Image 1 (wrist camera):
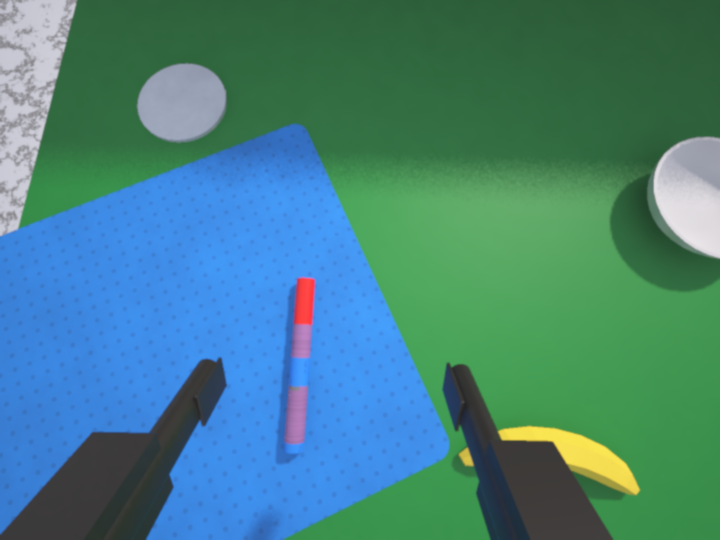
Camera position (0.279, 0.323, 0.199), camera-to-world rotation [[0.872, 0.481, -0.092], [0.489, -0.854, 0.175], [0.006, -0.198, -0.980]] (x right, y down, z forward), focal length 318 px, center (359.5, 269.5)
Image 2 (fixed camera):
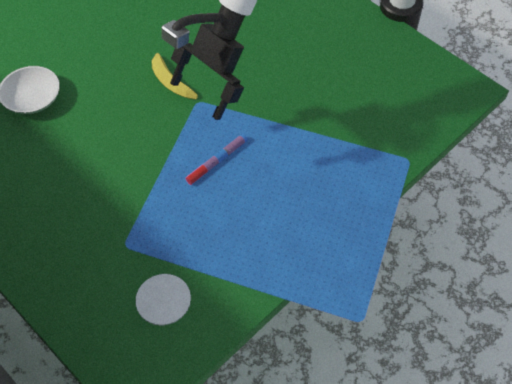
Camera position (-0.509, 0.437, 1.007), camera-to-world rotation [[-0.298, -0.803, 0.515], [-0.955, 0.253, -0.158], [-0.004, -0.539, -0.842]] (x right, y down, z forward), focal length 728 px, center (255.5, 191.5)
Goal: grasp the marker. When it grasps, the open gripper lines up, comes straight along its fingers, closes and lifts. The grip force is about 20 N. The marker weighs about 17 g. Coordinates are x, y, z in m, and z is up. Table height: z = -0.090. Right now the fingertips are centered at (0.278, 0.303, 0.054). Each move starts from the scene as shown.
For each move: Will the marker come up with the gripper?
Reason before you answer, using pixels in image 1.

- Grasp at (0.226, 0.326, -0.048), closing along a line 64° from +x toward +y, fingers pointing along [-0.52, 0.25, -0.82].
Open fingertips: (247, 332) and (350, 261)
Their height above the table: 0.042 m
Way in: clear.
Between the pads: nothing. They close 0.026 m short of it.
Answer: No.

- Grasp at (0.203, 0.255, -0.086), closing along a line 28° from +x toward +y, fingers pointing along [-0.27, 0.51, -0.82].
Open fingertips: (185, 359) and (297, 361)
Their height above the table: 0.004 m
Way in: a finger hits the marker at (295, 383).
Answer: No.

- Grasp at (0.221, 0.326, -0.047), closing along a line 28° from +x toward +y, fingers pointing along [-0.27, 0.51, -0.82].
Open fingertips: (233, 291) and (356, 294)
Their height above the table: 0.043 m
Way in: clear.
Between the pads: nothing. They close 0.028 m short of it.
Answer: No.

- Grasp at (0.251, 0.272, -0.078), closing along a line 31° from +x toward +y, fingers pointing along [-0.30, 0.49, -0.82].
Open fingertips: (240, 374) and (356, 370)
Their height above the table: 0.012 m
Way in: clear.
The fingers overlap it by 0.010 m from their tips.
Width at the pads: 0.015 m
Once gripped, the pads press on it about 5° from head-on.
Weight: about 17 g
Center of mass: (300, 359)
The pads can hold that.
Answer: Yes.

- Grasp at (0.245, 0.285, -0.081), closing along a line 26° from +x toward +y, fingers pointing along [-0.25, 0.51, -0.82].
Open fingertips: (245, 350) and (357, 356)
Their height above the table: 0.009 m
Way in: clear.
The fingers overlap it by 0.014 m from their tips.
Width at the pads: 0.015 m
Once gripped, the pads press on it head-on.
Weight: about 17 g
Center of mass: (300, 359)
The pads can hold that.
Answer: Yes.

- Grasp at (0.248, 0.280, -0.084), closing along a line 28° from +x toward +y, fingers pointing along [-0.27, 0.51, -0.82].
Open fingertips: (245, 359) and (357, 362)
Their height above the table: 0.006 m
Way in: clear.
The fingers overlap it by 0.018 m from their tips.
Width at the pads: 0.015 m
Once gripped, the pads press on it head-on.
Weight: about 17 g
Center of mass: (300, 359)
The pads can hold that.
Answer: Yes.

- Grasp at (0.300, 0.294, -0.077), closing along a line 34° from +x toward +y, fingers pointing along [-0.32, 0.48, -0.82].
Open fingertips: (304, 382) and (419, 373)
Their height above the table: 0.013 m
Way in: a finger hits the marker at (297, 396).
Answer: No.
